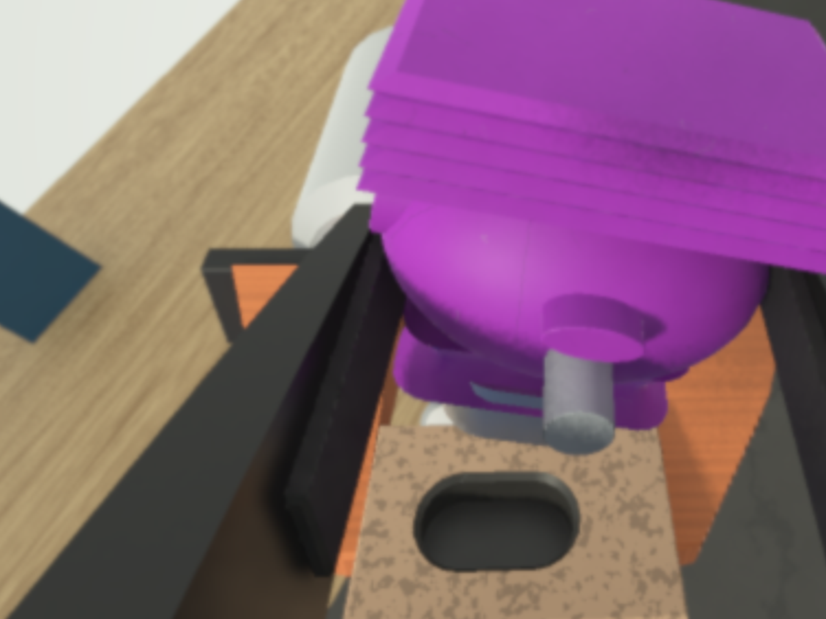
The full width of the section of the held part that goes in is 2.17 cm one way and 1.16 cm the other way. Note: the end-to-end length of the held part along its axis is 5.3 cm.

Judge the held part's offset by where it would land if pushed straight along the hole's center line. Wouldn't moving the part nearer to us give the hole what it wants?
No
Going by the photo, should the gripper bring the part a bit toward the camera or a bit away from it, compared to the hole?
A bit away from the camera, 1.2 mm.
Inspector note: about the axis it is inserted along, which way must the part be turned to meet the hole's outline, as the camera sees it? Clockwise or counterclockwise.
counterclockwise
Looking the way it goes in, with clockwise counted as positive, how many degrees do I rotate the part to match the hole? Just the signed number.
-3
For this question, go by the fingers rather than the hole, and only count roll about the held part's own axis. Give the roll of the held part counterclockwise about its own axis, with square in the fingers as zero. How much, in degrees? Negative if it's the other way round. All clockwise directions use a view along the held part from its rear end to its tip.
1
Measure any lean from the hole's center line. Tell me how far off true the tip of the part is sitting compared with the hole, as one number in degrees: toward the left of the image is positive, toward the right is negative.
10°
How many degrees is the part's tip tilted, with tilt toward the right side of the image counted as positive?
-10°
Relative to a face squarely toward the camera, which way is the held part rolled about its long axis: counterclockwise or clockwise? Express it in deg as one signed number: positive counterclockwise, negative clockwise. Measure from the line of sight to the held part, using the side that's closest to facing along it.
13
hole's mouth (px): (497, 518)
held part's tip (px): (524, 402)
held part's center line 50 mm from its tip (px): (635, 69)
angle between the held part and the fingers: 90°
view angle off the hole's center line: 28°
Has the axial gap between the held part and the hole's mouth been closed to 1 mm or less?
no
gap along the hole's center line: 29.1 mm
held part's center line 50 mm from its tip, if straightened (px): (535, 55)
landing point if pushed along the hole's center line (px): (520, 526)
